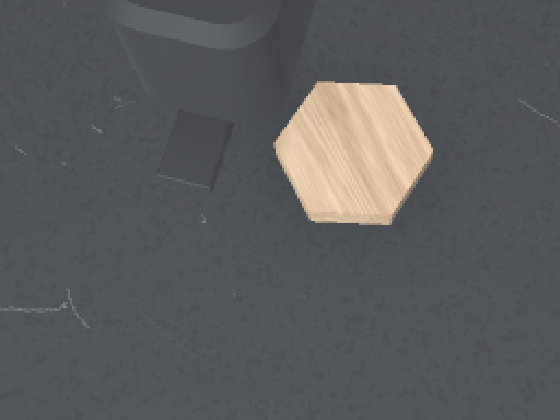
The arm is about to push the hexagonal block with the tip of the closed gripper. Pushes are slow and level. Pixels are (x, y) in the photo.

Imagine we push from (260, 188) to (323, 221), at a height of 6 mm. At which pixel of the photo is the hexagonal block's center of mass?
(353, 152)

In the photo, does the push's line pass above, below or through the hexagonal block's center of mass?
Below it

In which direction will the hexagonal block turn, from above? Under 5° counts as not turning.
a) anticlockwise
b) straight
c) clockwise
a
